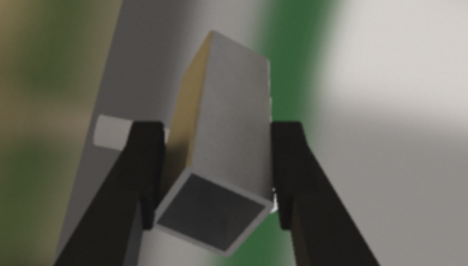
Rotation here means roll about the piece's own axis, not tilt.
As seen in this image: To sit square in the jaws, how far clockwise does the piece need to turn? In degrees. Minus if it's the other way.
-29
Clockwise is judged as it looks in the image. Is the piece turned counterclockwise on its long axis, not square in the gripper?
no
